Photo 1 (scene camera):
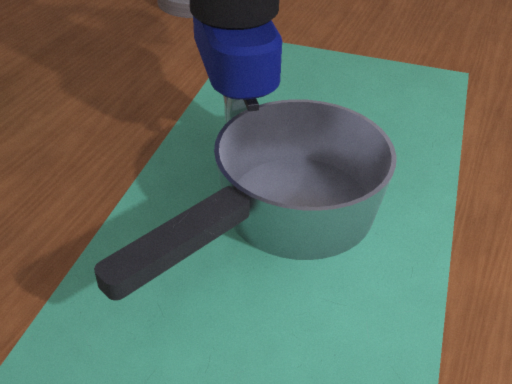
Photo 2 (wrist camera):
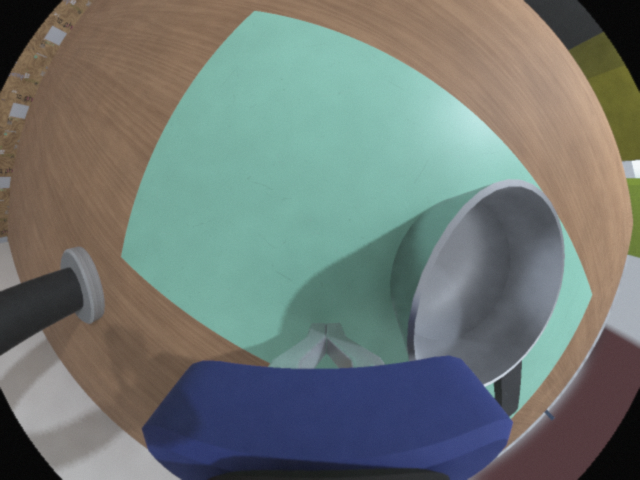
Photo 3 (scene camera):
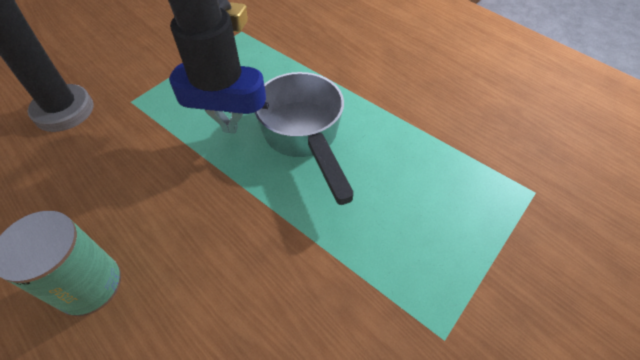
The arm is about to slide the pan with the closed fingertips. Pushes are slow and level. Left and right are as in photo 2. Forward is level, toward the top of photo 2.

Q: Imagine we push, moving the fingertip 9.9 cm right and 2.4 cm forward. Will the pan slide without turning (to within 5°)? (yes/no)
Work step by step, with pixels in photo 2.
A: The push goes from [326, 332] to [466, 290].
In photo 2, it goes mostly right.
The center of mass is at [478, 292]. Projected to the push's height, it's at [472, 288].
The push's line passes through the center of mass.
Pushing right, through the center of mass, slides it with almost no turn.
Answer: yes

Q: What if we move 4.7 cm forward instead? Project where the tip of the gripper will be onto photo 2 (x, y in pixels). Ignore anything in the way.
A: [326, 262]

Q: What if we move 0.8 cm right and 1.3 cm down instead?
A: [337, 322]

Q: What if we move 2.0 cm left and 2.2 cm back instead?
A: [296, 357]

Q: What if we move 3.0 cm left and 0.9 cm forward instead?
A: [278, 319]

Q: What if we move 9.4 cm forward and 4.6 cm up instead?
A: [329, 163]
